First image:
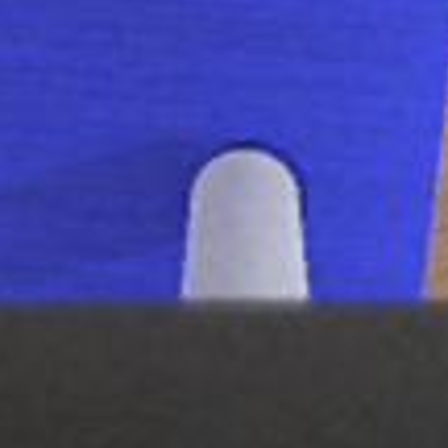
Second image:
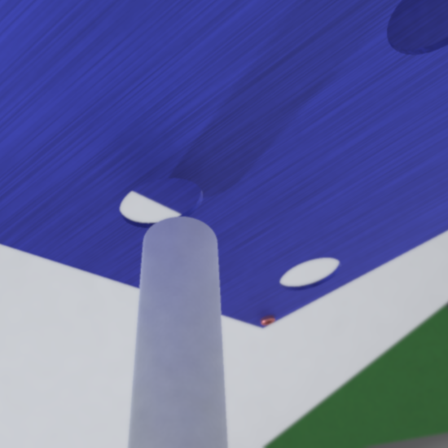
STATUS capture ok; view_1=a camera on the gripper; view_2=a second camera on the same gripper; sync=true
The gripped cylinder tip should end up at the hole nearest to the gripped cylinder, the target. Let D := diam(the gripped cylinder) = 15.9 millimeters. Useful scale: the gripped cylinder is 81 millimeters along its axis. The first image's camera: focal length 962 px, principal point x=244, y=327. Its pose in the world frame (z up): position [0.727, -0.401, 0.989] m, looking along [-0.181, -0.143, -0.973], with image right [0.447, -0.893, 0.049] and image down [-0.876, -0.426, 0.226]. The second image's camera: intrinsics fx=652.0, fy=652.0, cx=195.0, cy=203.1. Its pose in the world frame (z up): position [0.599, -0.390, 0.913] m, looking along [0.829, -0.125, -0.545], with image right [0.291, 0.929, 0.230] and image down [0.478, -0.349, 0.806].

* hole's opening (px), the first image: x=250, y=198
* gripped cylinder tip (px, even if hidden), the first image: x=244, y=194
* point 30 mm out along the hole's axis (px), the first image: x=262, y=220
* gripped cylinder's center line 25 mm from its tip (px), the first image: x=244, y=278
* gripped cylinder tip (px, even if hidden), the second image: x=180, y=239
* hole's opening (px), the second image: x=161, y=204
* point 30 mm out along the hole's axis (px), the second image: x=192, y=326
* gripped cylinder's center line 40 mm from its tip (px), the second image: x=178, y=400
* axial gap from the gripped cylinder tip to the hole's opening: 9.8 mm
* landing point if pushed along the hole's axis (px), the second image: x=170, y=202
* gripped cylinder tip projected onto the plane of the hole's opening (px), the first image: x=241, y=189
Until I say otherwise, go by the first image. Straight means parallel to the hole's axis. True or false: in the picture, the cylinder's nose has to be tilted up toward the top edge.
False
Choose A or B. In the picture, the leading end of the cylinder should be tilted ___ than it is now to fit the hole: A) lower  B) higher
A
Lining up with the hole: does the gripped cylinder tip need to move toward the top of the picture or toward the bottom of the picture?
down
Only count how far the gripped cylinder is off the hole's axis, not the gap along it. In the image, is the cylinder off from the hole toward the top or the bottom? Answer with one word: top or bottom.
top
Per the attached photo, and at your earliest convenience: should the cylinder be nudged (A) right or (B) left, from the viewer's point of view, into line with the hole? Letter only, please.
A
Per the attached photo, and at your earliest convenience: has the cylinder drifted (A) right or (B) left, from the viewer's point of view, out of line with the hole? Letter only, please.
B
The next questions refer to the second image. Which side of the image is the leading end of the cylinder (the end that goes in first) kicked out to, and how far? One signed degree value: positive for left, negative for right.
-10°
